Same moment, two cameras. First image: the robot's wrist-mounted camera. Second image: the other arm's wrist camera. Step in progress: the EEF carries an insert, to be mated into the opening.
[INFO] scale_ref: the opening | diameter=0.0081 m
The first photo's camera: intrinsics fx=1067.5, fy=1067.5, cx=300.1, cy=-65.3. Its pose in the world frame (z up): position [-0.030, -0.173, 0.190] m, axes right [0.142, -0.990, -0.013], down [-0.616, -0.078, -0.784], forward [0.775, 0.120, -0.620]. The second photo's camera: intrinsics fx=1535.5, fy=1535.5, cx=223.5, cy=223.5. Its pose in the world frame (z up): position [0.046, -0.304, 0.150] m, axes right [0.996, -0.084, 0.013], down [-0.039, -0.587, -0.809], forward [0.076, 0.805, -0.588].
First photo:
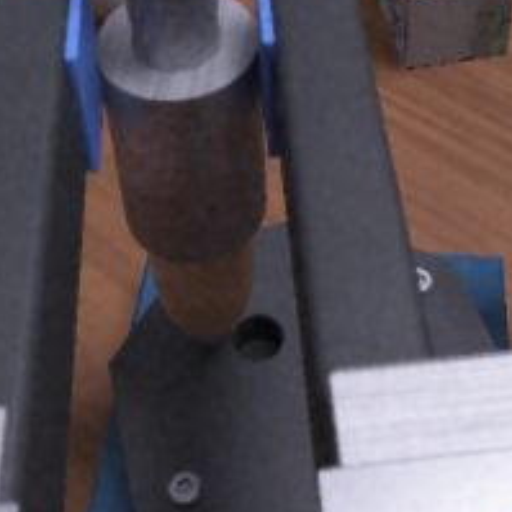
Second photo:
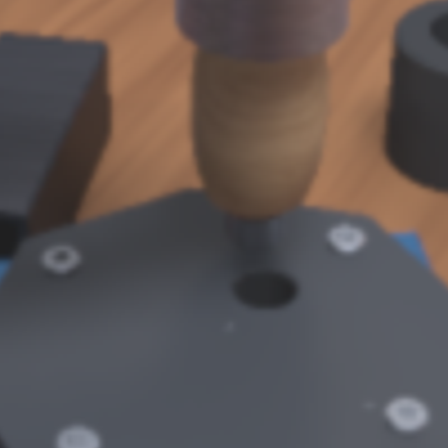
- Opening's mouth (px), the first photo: [258, 337]
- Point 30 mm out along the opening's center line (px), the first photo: [250, 227]
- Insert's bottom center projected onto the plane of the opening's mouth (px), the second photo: [254, 252]
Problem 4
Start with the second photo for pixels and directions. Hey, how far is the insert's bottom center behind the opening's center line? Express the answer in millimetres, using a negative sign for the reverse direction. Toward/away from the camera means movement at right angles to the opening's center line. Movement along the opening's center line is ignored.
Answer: 8
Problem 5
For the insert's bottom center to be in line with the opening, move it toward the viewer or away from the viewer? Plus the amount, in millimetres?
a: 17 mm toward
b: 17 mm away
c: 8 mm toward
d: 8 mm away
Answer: c
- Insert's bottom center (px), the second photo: [255, 234]
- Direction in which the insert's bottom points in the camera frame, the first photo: [0.01, 0.78, 0.62]
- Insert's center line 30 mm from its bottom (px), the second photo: [261, 34]
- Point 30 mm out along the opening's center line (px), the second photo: [272, 88]
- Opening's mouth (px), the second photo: [265, 288]
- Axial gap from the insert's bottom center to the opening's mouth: 3 mm
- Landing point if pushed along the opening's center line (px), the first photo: [211, 334]
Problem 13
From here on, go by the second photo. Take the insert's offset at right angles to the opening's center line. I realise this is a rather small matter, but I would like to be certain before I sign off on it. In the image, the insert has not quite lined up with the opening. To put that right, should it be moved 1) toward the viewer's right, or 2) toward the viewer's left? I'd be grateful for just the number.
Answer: 1
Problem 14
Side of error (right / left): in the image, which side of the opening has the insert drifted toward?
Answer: Left
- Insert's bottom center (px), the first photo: [210, 325]
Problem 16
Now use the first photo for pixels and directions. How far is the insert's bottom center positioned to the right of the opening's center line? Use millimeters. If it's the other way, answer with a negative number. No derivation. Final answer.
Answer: -8
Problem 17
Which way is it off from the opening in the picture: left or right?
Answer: Left
